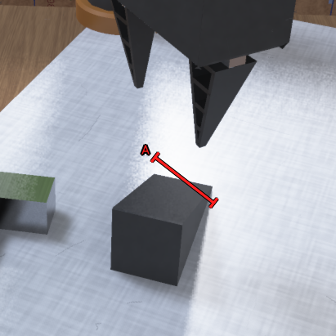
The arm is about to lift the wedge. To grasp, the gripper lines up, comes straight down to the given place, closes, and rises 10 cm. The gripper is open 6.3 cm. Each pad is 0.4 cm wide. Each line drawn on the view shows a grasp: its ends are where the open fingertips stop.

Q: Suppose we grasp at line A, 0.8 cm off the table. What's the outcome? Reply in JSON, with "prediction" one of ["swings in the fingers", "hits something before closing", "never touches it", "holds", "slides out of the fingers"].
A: {"prediction": "slides out of the fingers"}
